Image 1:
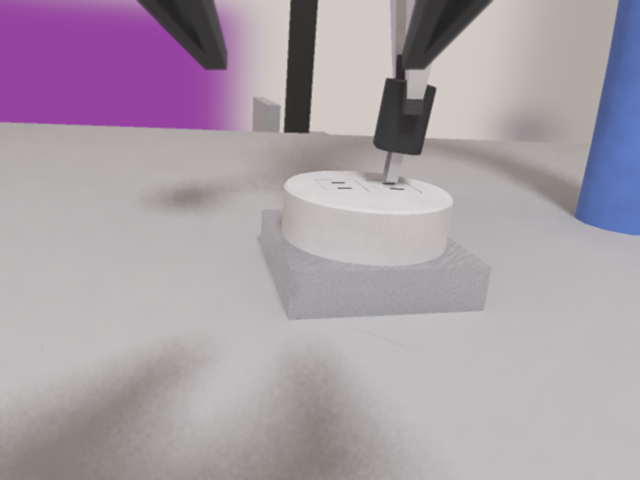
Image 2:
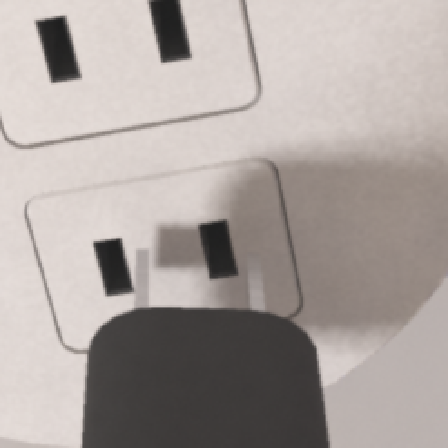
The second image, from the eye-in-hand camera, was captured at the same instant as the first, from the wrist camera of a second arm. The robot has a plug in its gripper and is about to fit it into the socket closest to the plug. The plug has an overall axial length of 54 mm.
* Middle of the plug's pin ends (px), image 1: [389, 178]
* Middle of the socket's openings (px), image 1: [392, 186]
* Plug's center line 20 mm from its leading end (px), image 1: [397, 144]
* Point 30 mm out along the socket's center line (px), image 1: [399, 133]
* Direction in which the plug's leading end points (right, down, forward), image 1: [-0.16, 0.92, 0.35]
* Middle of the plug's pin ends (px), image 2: [197, 268]
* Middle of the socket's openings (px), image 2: [165, 258]
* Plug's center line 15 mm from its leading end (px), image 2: [200, 376]
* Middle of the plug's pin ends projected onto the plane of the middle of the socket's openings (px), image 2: [194, 248]
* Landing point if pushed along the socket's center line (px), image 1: [389, 184]
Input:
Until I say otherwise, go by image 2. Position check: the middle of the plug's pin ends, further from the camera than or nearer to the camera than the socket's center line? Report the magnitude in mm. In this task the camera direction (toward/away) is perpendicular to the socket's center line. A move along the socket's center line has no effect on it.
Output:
1.2 mm nearer
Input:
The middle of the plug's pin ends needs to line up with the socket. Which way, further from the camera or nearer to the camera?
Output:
Further
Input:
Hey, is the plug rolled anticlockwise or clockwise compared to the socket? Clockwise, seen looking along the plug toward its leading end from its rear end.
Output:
Clockwise
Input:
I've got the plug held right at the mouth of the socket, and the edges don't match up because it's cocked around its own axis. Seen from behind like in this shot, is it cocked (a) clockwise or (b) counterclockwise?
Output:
a
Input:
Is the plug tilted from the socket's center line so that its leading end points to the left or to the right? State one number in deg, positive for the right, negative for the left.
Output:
3.4
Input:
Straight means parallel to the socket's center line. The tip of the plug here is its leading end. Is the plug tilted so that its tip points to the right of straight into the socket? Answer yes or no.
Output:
yes
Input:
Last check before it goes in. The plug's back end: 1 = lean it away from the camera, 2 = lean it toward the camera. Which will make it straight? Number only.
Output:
2
